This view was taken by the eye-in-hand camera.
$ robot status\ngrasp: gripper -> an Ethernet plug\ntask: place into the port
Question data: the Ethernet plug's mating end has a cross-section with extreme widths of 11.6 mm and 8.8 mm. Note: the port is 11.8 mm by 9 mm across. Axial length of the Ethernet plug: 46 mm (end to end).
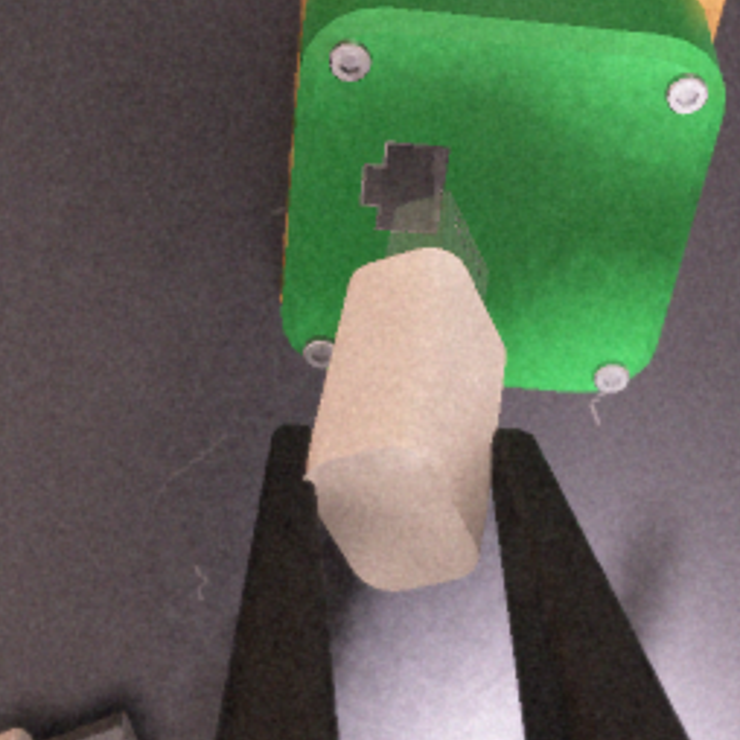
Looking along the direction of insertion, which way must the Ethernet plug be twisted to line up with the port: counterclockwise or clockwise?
clockwise
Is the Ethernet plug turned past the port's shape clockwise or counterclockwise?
counterclockwise
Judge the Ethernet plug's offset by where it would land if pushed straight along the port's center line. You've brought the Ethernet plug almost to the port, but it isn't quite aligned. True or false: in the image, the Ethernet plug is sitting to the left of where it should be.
False
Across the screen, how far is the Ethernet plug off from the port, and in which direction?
4 mm to the right
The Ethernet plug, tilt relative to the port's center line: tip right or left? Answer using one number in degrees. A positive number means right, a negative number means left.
7
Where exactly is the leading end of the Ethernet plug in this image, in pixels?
(443, 238)
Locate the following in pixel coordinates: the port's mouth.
(411, 188)
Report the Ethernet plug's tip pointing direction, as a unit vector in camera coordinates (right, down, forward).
[0.13, -0.69, 0.72]
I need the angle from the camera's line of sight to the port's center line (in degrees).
35
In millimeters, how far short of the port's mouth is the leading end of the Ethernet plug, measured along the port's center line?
10 mm
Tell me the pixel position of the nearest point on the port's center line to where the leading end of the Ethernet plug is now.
(412, 240)
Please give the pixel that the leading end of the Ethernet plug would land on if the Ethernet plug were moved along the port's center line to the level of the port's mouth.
(442, 186)
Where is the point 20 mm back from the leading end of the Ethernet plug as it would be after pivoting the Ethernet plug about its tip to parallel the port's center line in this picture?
(446, 353)
